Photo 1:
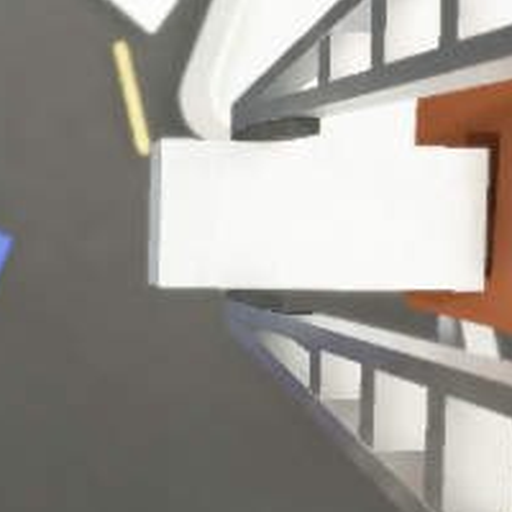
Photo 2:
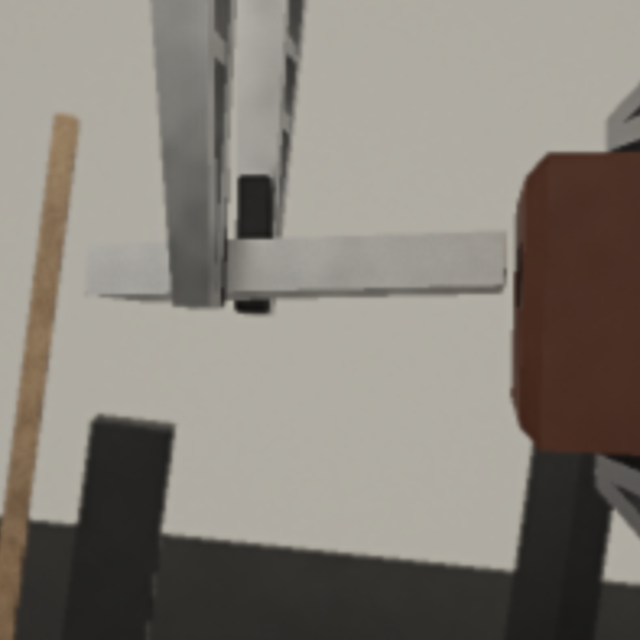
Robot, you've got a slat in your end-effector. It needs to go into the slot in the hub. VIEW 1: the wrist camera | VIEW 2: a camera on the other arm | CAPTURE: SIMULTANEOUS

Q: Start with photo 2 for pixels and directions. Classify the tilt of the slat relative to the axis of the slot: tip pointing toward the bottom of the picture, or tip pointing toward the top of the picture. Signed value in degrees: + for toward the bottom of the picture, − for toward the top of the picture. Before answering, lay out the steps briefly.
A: Tip at [504, 265]
30 mm back along its center line: [261, 271]
If it were straight, that would be at [261, 261]
The difference has a component of 10.6 px toward the bottom of the picture
At about 7.97 px/mm, that's 10.6 / 7.97 = 1.3 mm
Its back end leans asin(1.3 / 30) = 2° that way, so its tip points toward the top of the picture
So: -2
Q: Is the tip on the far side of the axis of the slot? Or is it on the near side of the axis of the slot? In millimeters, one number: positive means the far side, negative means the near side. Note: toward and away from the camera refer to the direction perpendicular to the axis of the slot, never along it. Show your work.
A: Photo 2: tip at [504, 265], slot at [518, 277]
Photo 1: tip at [473, 219], slot at [478, 204]
Let g be the gap along the axis, d the offset away from photo 2's camera, and s the offset downward in photo 2
s ≈ -1.5 mm
In photo 2 it looks 1.7 mm out along the axis: 1.0 g + 0.03 d = 1.7
In photo 1 it looks 2.3 mm across the axis (down is positive): -1.0 d - 0.05 s = 2.3
Solving: g = 1.8 mm, d = -2.2 mm
So: -2.2
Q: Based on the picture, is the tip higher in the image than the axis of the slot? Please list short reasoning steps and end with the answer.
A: Tip at [504, 265], slot at [518, 277]
Gap along the axis ≈ 1.8 mm
Pushed straight in, it lands at [518, 265]
Its miss has a component of 12.5 px toward the top of the picture
Scale that way ≈ 8.2 px/mm
Offset = 12.5 / 8.2 = 1.5 mm
So: Yes
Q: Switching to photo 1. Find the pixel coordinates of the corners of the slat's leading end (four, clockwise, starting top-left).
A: [462, 152], [489, 149], [484, 290], [457, 286]
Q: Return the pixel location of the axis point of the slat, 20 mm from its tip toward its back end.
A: [346, 216]
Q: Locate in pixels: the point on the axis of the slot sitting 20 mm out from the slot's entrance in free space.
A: [355, 201]
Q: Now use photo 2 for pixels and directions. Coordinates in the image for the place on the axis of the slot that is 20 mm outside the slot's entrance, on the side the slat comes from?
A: [356, 274]
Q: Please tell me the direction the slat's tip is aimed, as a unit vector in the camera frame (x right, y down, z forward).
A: [0.99, -0.02, -0.15]
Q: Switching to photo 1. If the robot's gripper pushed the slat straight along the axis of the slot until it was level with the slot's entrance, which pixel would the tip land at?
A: [484, 219]
